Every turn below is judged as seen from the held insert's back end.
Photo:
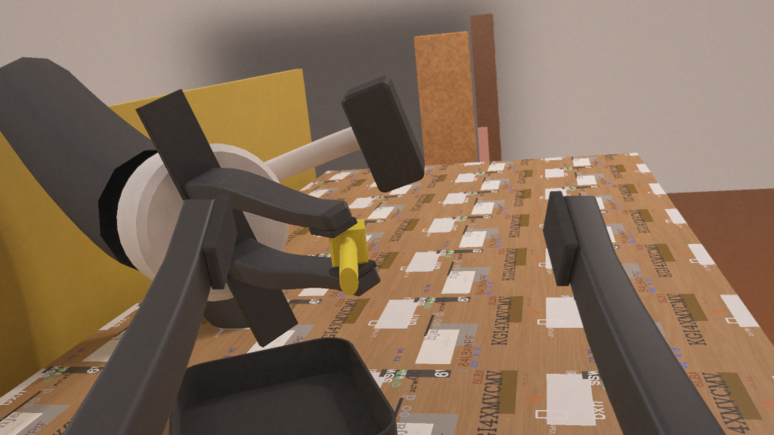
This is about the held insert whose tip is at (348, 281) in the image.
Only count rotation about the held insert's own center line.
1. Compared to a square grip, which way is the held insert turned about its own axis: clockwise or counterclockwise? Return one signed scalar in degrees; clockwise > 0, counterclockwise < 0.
-16

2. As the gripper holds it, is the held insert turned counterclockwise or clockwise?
Counterclockwise
